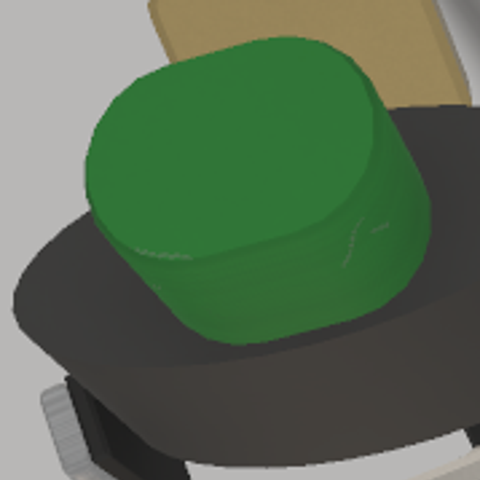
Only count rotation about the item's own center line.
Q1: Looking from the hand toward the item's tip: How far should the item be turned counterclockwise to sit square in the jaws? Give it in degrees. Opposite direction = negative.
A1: -8
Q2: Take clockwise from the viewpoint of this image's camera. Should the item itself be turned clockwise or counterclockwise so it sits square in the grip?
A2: counterclockwise
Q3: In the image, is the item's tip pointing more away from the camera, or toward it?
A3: toward
